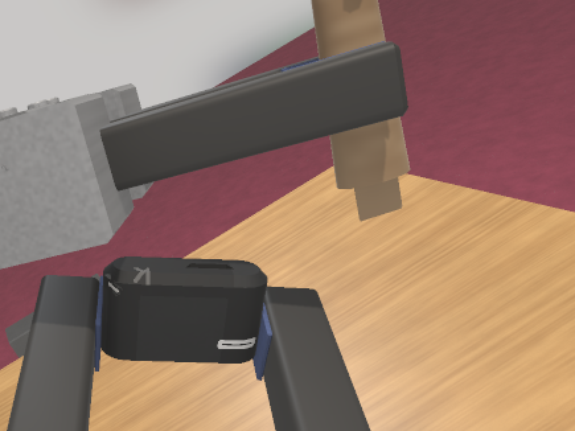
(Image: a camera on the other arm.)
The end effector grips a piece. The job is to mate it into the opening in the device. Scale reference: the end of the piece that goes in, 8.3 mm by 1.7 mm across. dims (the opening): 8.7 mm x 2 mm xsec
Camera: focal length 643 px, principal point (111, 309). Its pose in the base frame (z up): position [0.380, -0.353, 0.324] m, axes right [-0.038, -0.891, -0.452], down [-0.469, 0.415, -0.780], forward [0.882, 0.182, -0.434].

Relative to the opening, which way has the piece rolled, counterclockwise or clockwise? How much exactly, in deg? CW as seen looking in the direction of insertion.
Counterclockwise, 8 degrees
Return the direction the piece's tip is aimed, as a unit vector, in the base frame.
[-0.17, 0.18, -0.97]
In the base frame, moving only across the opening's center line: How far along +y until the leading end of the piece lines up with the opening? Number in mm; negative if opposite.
+27.8
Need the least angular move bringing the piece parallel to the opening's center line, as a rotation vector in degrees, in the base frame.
[18, -9, -5]
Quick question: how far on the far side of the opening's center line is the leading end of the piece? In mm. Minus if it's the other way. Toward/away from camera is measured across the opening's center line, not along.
+17.7
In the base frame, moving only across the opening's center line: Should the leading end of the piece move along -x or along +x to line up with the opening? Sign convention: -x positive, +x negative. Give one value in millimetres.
+7.2
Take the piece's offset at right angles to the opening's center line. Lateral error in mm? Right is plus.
27.4 mm
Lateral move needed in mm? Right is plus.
-27.4 mm
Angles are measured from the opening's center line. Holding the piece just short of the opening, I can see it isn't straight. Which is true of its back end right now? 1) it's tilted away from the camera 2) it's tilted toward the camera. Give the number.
1
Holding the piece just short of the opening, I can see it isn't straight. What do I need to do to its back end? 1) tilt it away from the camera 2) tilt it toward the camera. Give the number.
2
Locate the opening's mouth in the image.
(209, 266)
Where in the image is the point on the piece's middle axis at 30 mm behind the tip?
(351, 45)
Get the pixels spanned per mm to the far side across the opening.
2.4
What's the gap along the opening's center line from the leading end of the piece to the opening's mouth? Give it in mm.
7.8 mm
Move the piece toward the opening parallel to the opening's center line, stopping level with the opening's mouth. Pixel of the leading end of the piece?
(369, 253)
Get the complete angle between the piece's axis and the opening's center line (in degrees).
21 degrees
